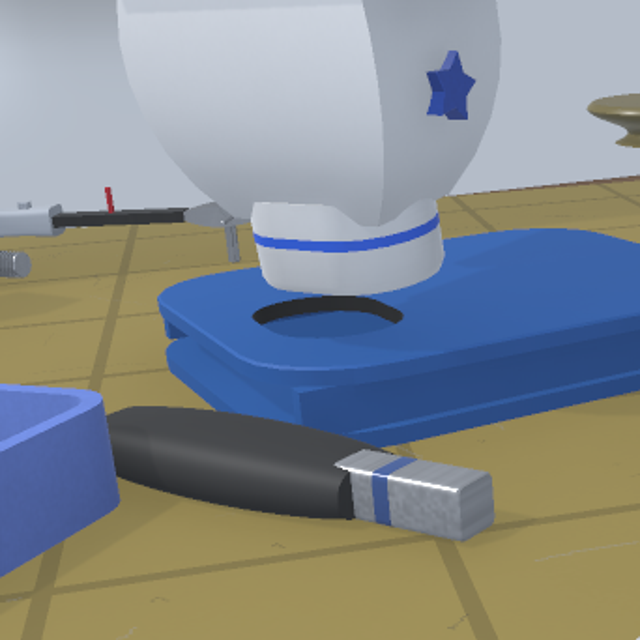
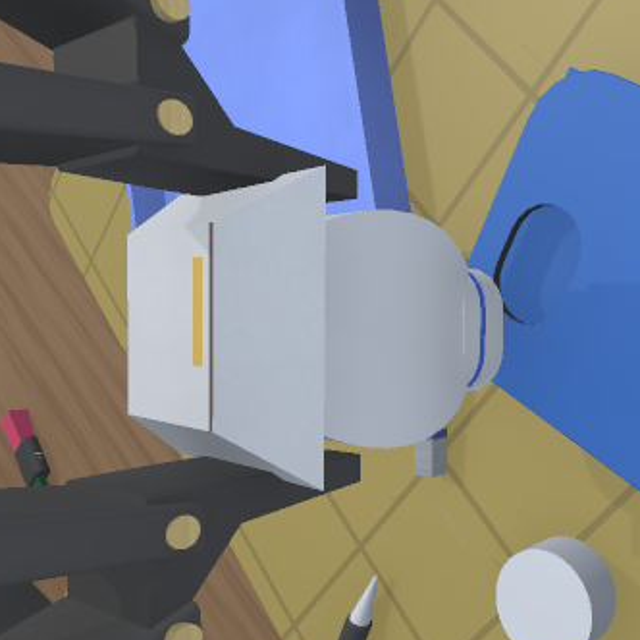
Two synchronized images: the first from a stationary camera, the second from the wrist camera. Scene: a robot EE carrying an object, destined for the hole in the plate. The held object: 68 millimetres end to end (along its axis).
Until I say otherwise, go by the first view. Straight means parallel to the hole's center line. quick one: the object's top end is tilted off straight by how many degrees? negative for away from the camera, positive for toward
+4°

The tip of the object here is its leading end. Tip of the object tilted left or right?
Right

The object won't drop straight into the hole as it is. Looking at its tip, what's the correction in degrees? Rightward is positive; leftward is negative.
-5°

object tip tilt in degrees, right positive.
5

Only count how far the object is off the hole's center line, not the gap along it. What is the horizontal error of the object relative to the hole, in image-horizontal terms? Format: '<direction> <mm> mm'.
right 5 mm

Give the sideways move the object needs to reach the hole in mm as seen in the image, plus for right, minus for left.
-5 mm

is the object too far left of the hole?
no

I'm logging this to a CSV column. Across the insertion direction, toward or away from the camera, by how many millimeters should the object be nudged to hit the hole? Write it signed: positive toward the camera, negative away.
-18

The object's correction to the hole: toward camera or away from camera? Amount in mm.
Away from camera, 18 mm.

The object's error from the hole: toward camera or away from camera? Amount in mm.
Toward camera, 18 mm.
